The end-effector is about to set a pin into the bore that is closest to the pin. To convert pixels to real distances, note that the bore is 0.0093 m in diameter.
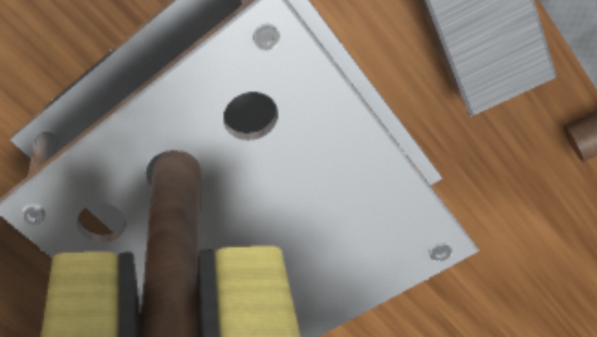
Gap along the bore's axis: 0 mm
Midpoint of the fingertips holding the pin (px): (167, 281)
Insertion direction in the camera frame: [0.03, -0.65, 0.76]
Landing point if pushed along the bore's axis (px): (176, 168)
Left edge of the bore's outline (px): (146, 174)
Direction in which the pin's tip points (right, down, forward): [0.08, -0.69, 0.72]

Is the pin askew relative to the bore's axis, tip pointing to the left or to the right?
Right
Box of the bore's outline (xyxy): [146, 150, 198, 194]
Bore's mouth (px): (171, 172)

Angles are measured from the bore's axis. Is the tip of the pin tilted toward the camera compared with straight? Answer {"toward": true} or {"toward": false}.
{"toward": true}
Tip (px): (176, 170)
